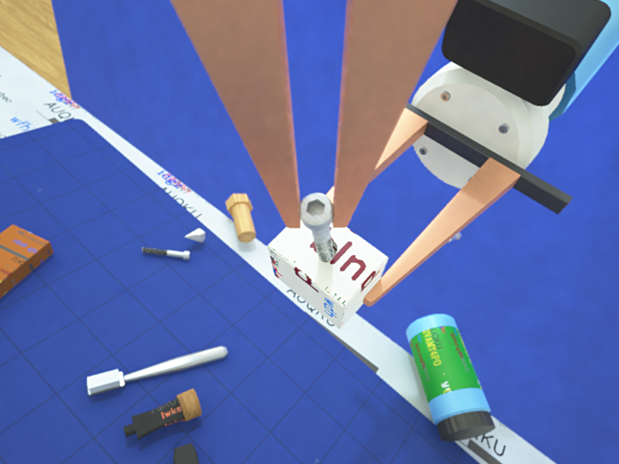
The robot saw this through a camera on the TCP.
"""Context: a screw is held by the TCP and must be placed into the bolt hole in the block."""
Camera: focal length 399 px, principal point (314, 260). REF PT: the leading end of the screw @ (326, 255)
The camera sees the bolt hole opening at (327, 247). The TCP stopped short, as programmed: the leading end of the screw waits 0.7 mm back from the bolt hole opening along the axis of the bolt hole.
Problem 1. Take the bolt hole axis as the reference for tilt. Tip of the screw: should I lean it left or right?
Left.
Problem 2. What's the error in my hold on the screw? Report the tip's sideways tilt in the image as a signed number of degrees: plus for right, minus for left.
4°
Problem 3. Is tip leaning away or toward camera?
away
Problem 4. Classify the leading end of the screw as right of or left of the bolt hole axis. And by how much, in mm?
left, 0.5 mm
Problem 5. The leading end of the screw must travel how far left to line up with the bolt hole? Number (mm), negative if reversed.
-0.5
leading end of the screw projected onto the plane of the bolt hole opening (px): (326, 256)
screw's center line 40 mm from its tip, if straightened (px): (328, 192)
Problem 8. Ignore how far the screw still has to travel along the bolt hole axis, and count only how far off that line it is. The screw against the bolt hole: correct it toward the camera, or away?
away
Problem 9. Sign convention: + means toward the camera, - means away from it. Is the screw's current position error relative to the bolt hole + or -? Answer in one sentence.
The error is +.
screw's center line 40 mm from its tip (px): (317, 214)
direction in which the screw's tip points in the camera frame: [0.09, 0.27, 0.96]
